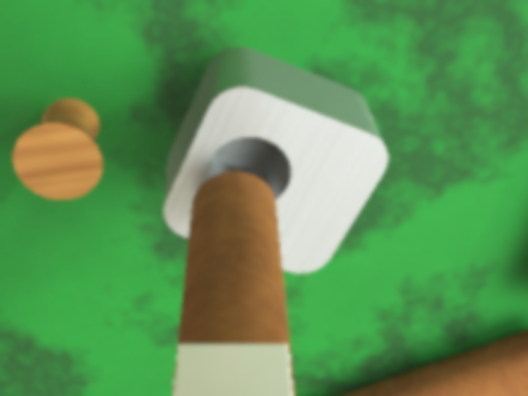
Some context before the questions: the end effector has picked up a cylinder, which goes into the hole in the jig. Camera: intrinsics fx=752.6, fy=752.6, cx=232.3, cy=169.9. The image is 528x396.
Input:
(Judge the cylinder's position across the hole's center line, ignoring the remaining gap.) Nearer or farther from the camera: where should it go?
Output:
nearer

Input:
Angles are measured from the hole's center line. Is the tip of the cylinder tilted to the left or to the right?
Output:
The tip is tilted to the right.

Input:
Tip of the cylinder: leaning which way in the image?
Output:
Right

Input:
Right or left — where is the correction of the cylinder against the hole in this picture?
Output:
Right

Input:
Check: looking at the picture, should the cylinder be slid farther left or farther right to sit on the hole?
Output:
Farther right

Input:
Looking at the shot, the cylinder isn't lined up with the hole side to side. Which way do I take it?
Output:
Right

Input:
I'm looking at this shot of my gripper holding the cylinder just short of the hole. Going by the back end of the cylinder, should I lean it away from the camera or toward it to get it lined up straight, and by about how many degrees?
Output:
Away from the camera, 3°

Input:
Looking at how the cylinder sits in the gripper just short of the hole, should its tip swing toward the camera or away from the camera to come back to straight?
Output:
Its tip should swing 3° toward the camera.

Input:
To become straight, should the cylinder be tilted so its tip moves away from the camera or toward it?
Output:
It should be tilted so its tip moves toward the camera.
